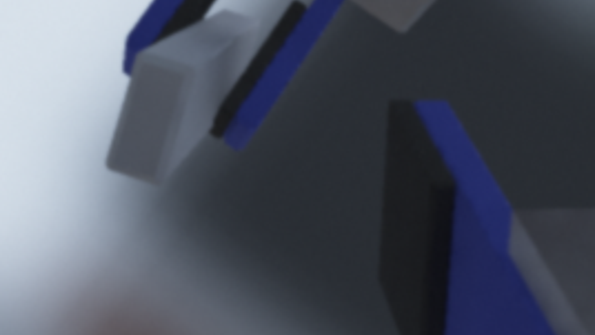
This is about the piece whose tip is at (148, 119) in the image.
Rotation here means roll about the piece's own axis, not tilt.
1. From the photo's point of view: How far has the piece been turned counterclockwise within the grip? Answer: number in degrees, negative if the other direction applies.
17.2
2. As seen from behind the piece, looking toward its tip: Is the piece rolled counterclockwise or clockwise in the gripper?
Clockwise
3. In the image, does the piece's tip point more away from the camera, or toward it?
Toward
